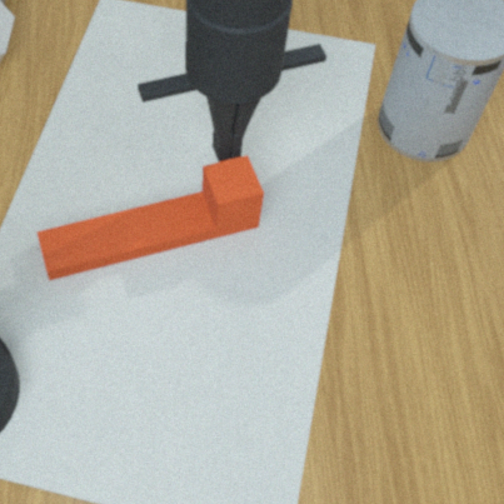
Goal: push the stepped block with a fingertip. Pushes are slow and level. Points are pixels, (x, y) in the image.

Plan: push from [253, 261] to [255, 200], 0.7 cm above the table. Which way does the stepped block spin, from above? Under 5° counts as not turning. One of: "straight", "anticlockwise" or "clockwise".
anticlockwise

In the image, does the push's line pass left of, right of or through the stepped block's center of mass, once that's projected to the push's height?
Right of it
